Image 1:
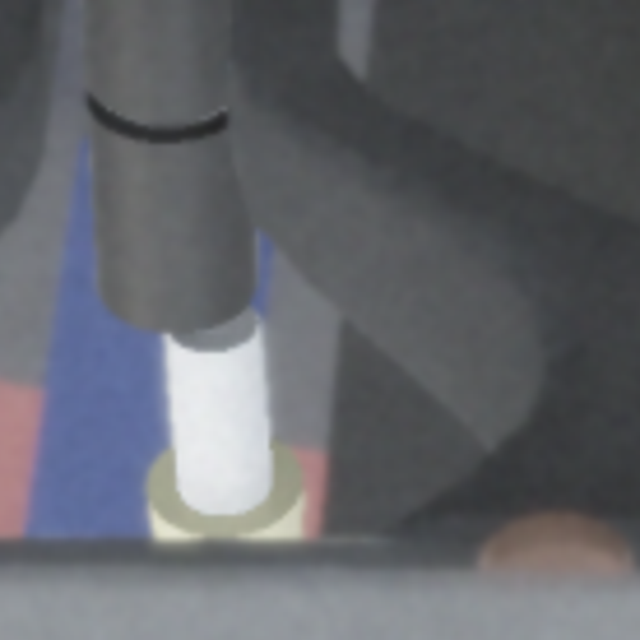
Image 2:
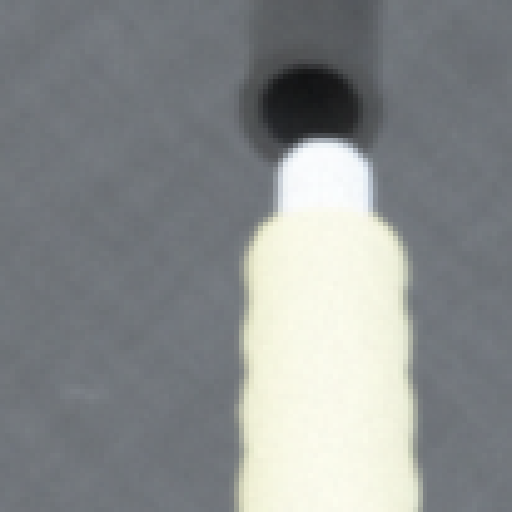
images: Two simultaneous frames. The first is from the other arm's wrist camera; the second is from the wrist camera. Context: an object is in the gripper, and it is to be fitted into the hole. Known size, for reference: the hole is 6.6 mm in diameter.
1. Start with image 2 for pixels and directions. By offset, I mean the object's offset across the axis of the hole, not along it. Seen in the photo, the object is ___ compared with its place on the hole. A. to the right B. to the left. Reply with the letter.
A
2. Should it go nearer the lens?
Yes
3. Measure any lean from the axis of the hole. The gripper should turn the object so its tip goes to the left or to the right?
So the tip goes to the right.
